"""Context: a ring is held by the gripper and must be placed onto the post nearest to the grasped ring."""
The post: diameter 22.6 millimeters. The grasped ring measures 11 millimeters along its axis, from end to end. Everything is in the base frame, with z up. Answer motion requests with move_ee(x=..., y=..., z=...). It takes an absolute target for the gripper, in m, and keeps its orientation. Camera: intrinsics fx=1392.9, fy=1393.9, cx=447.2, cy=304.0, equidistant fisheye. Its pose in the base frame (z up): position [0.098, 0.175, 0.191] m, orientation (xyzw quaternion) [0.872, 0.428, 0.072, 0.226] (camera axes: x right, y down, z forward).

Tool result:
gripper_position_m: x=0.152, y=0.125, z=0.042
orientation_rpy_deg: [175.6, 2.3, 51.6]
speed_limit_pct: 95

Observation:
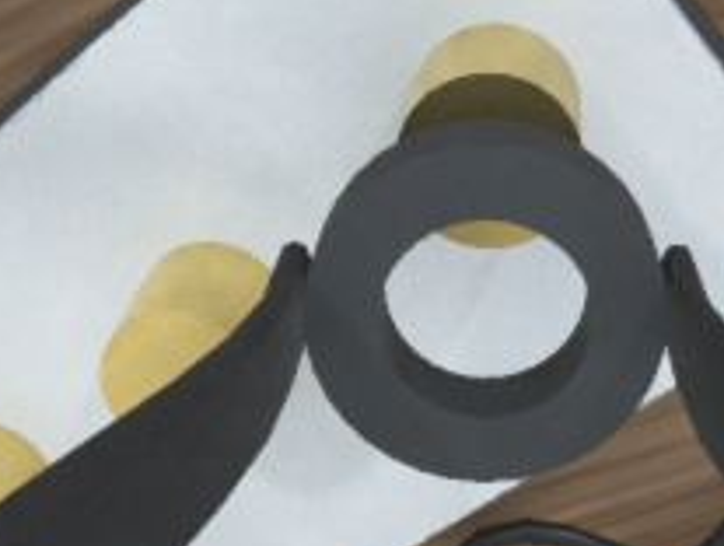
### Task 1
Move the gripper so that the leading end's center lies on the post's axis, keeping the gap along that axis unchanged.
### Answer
move_ee(x=0.141, y=0.134, z=0.042)
